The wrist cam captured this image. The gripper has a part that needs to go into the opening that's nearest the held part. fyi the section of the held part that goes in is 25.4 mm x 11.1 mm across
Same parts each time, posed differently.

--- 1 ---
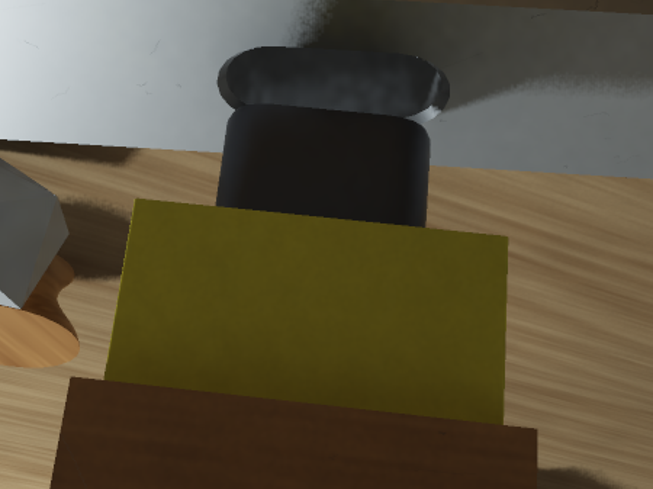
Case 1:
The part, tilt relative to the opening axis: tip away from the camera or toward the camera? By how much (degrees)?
toward, 17°
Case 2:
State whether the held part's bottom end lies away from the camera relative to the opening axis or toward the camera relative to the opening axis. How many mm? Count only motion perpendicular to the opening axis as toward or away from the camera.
away, 2.4 mm
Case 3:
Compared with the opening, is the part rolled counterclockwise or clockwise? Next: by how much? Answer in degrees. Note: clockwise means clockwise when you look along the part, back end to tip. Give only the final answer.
0°
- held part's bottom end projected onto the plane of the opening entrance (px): (330, 102)

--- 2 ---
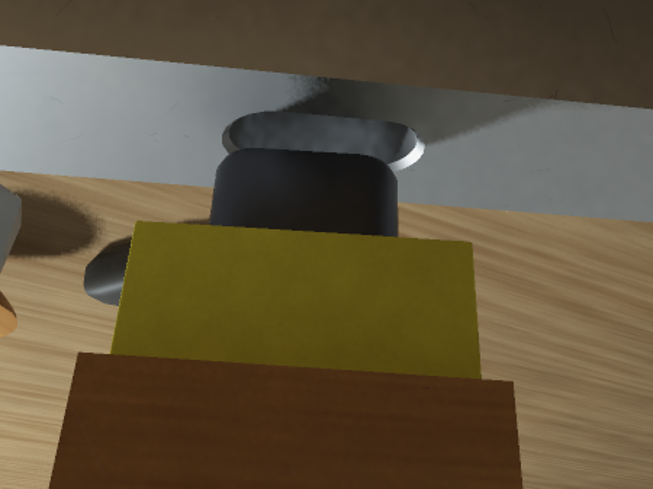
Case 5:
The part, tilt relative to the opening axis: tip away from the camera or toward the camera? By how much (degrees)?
away, 5°
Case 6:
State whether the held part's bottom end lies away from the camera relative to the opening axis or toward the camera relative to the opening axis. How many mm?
away, 0.5 mm
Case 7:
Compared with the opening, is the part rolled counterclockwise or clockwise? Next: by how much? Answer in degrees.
counterclockwise, 9°
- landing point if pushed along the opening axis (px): (306, 146)

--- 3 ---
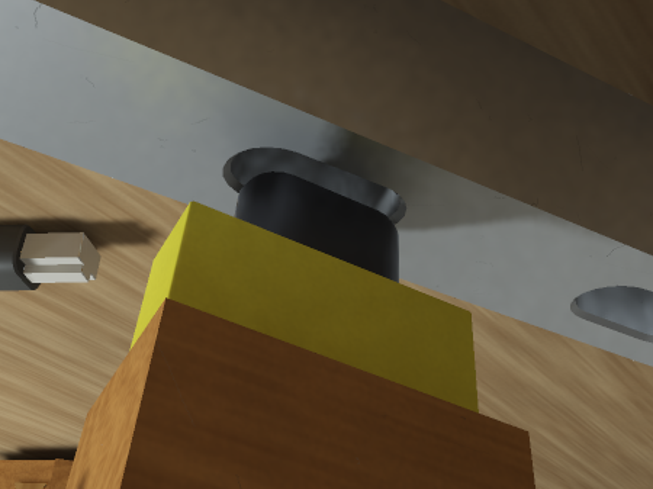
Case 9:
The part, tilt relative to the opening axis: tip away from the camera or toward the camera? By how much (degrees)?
away, 12°
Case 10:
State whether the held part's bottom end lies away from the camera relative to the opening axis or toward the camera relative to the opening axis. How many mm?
away, 2.8 mm
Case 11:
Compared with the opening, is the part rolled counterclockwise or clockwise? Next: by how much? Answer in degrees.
counterclockwise, 4°
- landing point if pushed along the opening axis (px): (320, 202)

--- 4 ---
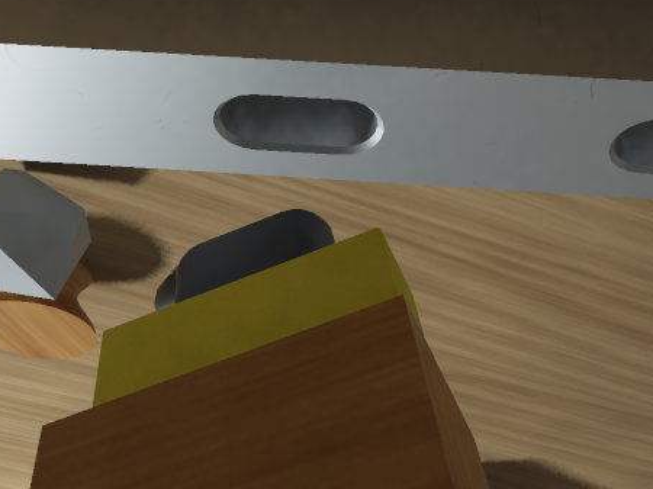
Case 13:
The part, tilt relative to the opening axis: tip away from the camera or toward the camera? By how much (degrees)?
away, 19°
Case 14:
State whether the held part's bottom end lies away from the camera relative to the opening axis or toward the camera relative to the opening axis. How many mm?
away, 1.7 mm
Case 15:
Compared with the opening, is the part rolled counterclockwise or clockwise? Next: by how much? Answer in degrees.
counterclockwise, 24°
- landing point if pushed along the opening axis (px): (266, 129)

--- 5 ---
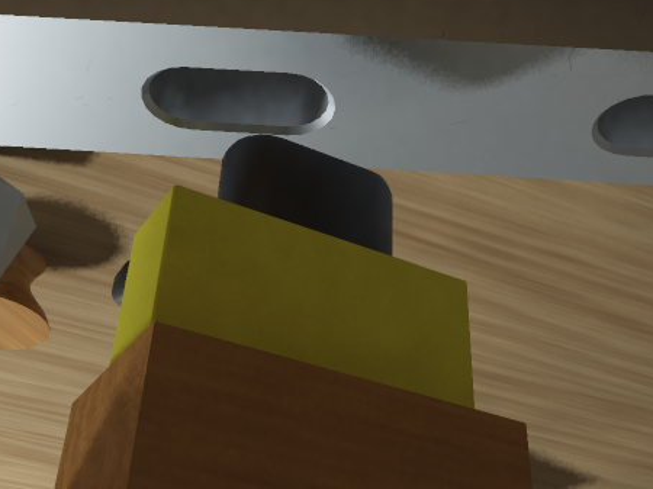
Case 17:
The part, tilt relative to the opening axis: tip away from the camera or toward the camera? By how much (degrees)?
0°
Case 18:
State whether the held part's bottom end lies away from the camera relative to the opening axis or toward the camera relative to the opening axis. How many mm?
toward, 1.4 mm
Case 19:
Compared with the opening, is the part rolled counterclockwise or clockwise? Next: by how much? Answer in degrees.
clockwise, 27°
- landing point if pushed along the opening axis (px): (313, 103)

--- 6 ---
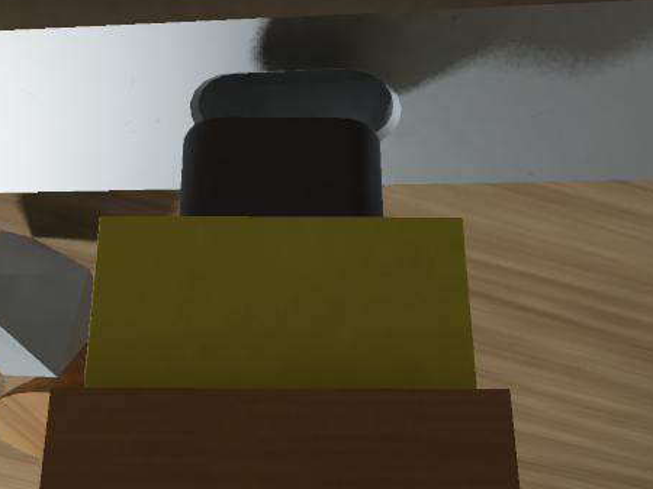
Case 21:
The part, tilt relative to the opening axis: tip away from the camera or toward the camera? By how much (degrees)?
toward, 21°
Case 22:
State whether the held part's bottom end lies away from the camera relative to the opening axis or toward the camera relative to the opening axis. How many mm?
toward, 2.3 mm
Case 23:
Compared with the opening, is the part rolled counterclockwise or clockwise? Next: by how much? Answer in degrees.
clockwise, 8°
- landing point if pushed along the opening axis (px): (286, 98)

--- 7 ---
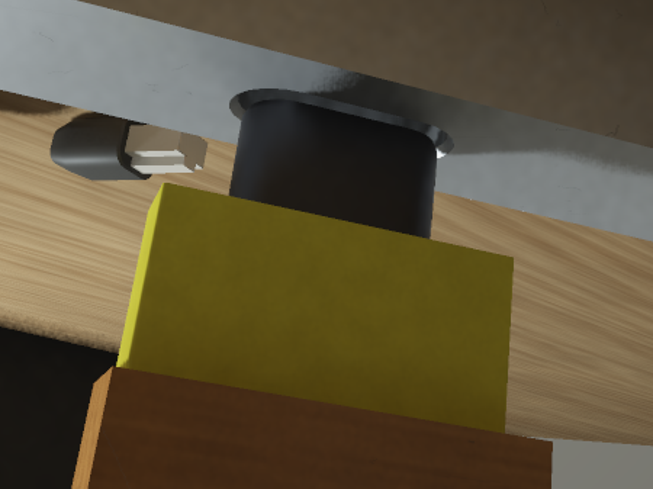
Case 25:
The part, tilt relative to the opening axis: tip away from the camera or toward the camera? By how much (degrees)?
0°
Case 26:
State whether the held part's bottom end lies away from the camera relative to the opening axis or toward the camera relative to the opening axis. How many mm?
away, 0.2 mm
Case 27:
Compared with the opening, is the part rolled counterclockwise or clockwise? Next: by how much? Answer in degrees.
0°
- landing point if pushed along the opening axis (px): (341, 127)

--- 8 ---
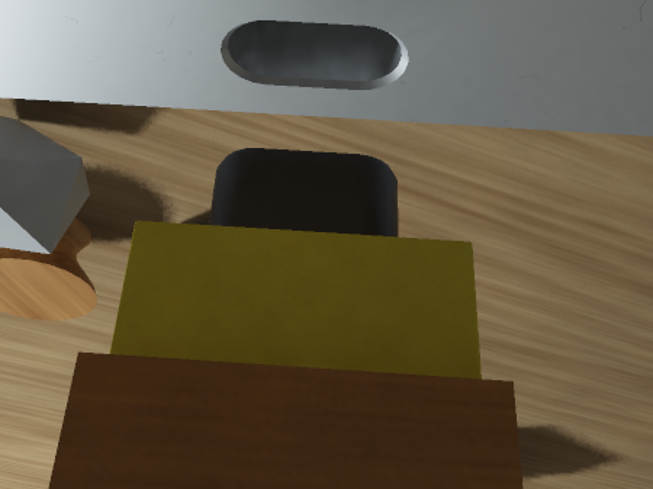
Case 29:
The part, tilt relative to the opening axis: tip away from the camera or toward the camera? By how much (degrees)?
0°
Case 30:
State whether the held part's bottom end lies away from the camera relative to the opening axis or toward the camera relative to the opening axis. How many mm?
0.0 mm
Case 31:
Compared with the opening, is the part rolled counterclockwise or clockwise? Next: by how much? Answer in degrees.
0°
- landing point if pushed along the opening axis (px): (314, 56)
